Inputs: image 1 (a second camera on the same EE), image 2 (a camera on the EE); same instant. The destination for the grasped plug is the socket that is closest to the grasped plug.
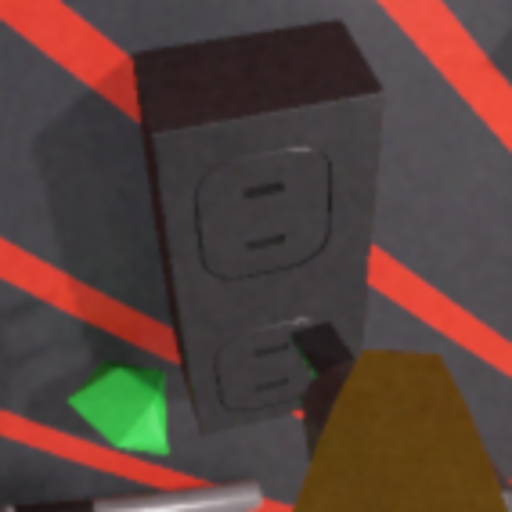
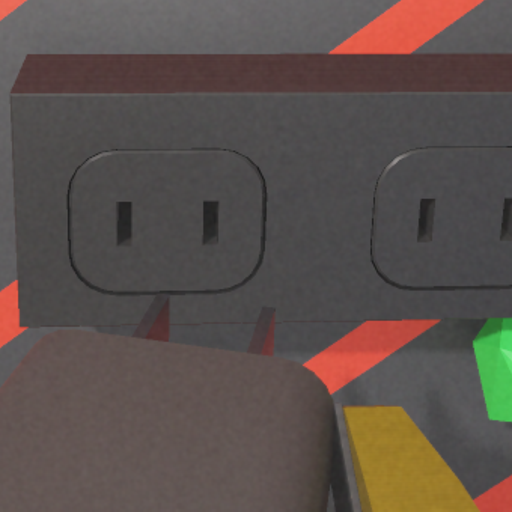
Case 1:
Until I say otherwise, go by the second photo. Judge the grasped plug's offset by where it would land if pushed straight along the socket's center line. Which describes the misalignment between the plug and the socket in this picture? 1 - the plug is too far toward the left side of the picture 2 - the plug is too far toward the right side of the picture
2
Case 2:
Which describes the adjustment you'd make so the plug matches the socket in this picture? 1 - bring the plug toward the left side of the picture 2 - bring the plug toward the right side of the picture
1
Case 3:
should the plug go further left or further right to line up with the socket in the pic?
further left
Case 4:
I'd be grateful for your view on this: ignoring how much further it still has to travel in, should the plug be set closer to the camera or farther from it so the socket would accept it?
closer
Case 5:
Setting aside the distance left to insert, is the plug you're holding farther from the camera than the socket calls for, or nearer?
Farther
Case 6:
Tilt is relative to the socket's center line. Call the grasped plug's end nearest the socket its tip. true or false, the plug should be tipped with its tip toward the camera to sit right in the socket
true
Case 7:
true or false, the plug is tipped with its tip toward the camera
false
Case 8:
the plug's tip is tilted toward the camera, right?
no
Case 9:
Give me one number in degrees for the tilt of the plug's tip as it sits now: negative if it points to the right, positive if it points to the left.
-16°
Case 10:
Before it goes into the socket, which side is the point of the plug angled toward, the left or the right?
It's angled toward the right.
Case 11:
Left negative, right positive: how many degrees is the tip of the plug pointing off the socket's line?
16°
